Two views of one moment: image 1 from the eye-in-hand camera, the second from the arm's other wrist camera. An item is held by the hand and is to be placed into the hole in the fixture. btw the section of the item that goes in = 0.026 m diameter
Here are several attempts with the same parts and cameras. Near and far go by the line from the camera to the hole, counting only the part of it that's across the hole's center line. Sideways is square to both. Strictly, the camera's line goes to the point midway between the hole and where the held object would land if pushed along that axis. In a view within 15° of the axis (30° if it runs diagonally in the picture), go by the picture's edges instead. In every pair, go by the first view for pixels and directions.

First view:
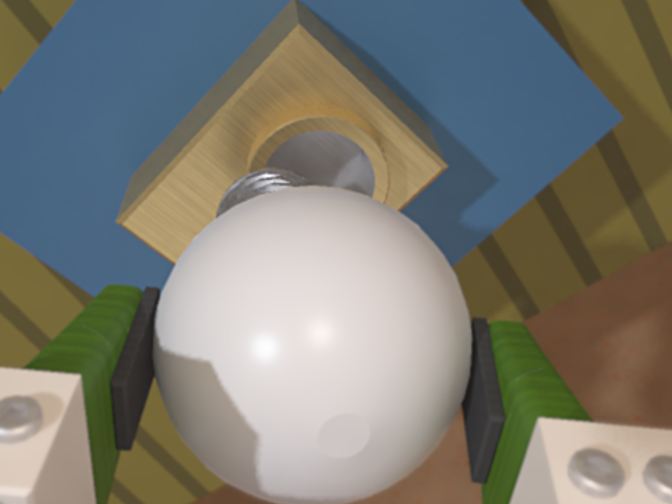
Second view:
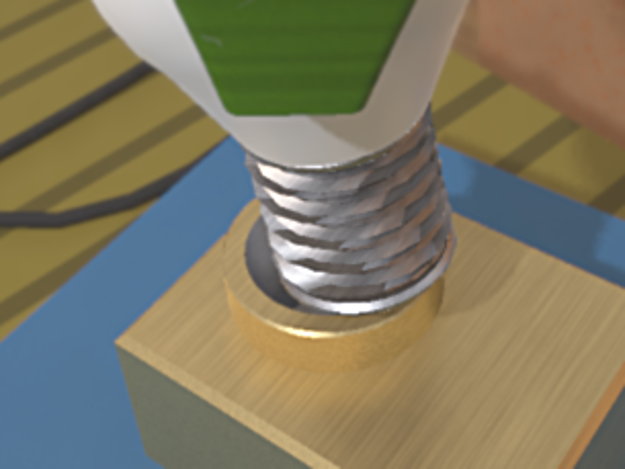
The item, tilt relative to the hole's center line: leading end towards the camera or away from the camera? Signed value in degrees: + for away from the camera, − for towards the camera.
5.1
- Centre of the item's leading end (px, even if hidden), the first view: [270, 219]
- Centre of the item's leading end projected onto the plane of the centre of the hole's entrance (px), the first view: [270, 202]
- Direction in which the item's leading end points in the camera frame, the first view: [-0.18, -0.40, 0.90]

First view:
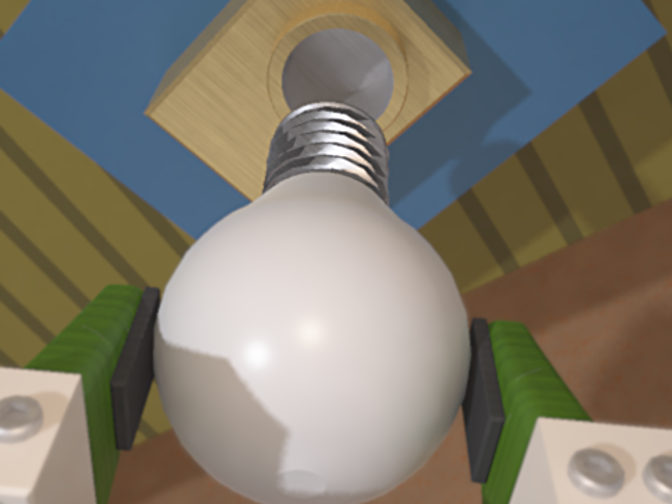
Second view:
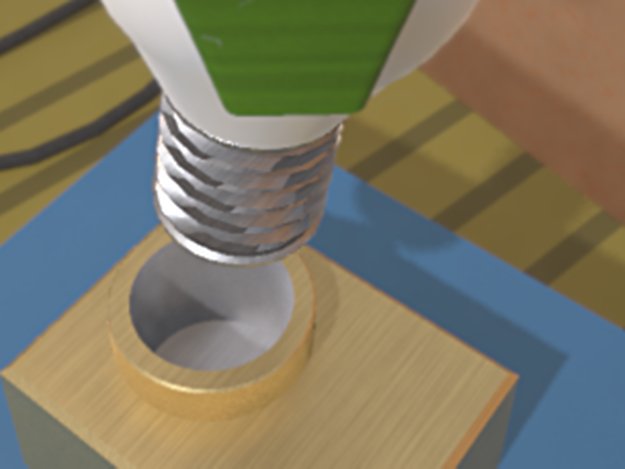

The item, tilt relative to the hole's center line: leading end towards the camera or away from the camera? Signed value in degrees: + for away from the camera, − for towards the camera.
-7.8
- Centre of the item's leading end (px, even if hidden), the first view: [329, 149]
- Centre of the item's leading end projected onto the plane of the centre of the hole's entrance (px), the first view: [333, 102]
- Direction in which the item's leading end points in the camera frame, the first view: [0.06, -0.67, 0.74]

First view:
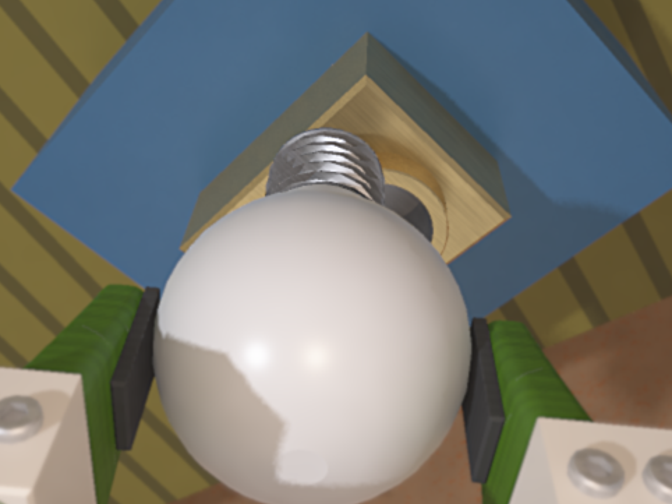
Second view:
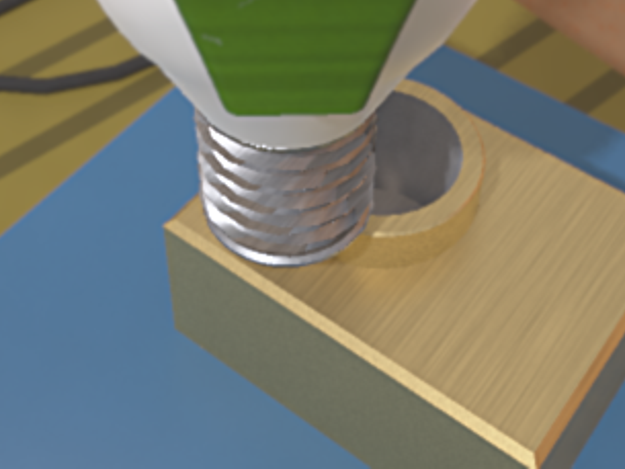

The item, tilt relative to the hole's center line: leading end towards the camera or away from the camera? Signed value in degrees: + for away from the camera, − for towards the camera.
-0.2
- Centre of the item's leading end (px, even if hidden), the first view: [326, 177]
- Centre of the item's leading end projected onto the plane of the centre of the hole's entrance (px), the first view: [327, 170]
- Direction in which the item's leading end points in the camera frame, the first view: [0.05, -0.57, 0.82]

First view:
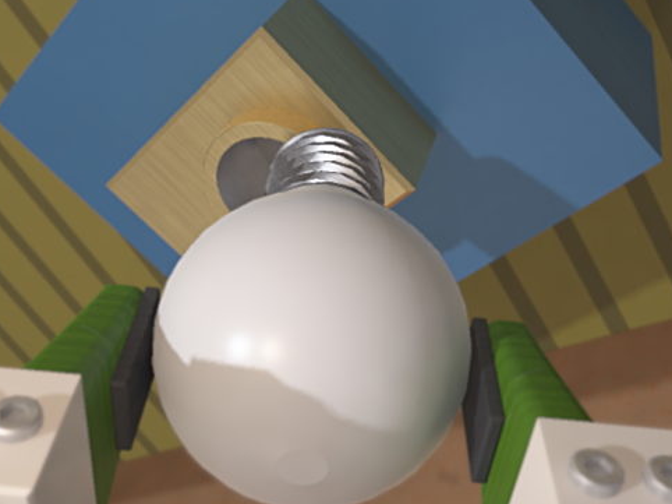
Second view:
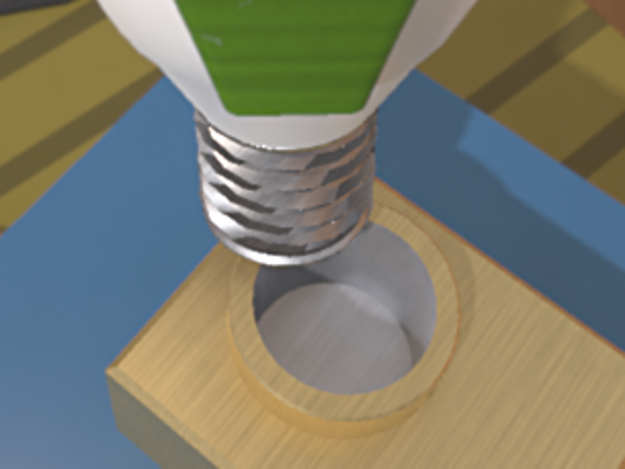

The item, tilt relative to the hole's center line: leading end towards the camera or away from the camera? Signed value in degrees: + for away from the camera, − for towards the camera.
8.0
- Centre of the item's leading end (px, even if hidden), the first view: [326, 177]
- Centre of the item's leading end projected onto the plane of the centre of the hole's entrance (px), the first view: [330, 171]
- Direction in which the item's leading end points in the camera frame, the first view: [0.05, -0.57, 0.82]

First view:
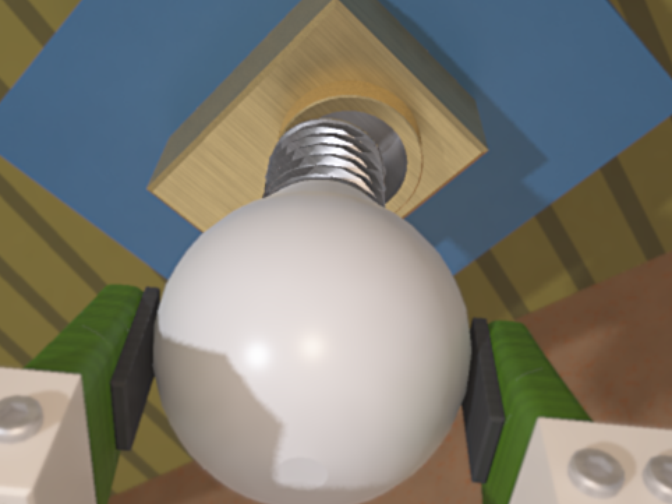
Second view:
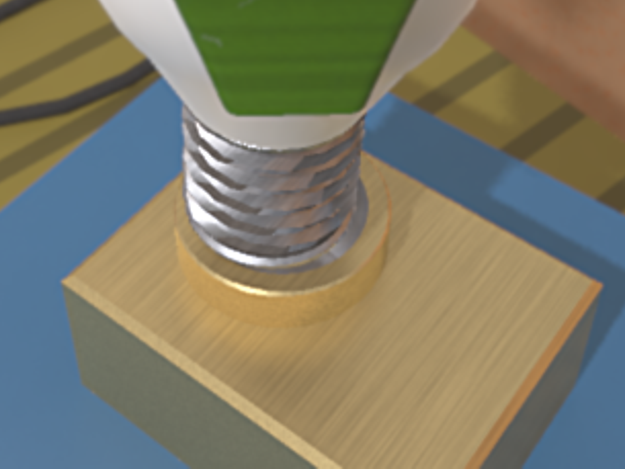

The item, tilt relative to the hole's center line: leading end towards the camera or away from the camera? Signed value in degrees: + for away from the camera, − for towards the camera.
-2.8
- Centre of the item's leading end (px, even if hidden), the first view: [326, 167]
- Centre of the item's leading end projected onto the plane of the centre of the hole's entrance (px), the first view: [327, 154]
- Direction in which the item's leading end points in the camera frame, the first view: [0.05, -0.61, 0.79]
